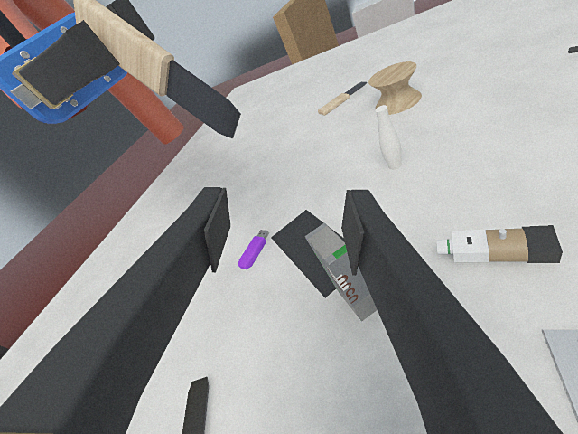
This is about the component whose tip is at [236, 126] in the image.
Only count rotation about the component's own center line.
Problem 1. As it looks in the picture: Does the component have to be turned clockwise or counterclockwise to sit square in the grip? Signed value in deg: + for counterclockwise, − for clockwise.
24.4

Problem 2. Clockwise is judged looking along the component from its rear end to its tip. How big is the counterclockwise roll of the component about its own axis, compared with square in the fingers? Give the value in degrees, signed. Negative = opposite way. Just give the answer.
24.4

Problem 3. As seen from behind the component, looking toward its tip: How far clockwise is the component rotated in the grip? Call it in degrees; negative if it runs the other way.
-24.4

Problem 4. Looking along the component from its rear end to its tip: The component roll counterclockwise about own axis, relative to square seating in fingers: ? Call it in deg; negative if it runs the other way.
24.4
